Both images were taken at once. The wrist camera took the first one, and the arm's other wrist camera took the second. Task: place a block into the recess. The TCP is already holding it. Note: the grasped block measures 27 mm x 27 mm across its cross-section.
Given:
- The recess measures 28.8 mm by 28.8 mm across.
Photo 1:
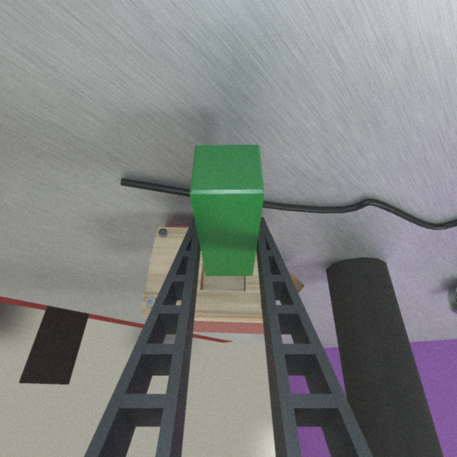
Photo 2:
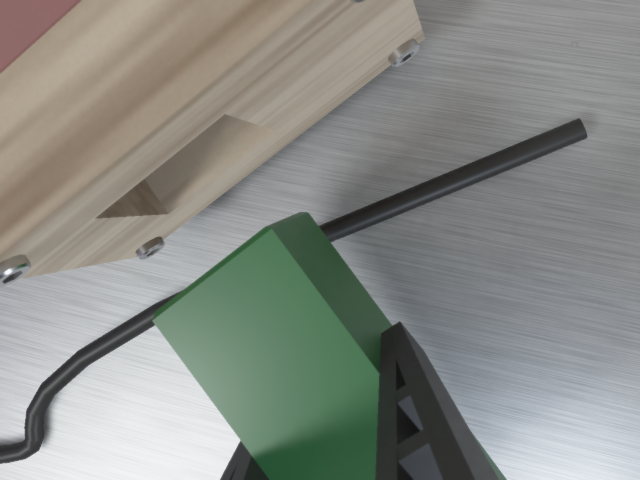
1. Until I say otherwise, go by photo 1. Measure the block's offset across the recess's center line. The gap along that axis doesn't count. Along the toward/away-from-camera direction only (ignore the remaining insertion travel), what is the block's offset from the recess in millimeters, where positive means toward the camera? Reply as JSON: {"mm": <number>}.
{"mm": -1.3}
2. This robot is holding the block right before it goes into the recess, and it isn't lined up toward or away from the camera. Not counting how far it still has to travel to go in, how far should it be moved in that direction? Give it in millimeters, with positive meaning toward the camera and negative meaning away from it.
+1.3 mm
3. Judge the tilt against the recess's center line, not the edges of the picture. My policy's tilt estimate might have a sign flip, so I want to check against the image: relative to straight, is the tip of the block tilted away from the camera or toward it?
The tip is tilted toward the camera.
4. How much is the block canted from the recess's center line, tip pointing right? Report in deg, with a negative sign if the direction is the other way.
0.7
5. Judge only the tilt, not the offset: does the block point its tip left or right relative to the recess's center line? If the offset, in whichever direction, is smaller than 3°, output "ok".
ok
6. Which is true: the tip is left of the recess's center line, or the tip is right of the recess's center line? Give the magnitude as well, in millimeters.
3.7 mm right
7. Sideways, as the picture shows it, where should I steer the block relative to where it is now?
Further left
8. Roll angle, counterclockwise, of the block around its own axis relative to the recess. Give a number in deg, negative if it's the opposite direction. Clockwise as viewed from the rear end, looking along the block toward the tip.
1.8
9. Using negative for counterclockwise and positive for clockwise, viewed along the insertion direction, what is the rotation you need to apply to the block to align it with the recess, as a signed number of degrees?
+1.8°
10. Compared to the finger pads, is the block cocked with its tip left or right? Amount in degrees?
0.8° right
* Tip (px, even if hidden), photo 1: x=229, y=256
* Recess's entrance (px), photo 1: x=223, y=269
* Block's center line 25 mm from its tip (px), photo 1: x=228, y=233
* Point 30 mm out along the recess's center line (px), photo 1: x=222, y=248
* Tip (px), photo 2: x=233, y=258
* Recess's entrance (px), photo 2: x=192, y=170
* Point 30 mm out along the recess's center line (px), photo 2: x=285, y=305
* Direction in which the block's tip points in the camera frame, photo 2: [-0.60, -0.80, 0.01]
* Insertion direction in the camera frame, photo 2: [-0.57, -0.82, 0.07]
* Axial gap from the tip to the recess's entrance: 17.2 mm
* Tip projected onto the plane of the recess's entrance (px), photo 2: x=181, y=182
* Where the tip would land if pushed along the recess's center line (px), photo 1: x=229, y=267
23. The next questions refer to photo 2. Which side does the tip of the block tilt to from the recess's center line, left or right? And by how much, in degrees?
2.1° left
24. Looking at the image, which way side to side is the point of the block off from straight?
Left
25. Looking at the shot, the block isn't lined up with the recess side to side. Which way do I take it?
Right
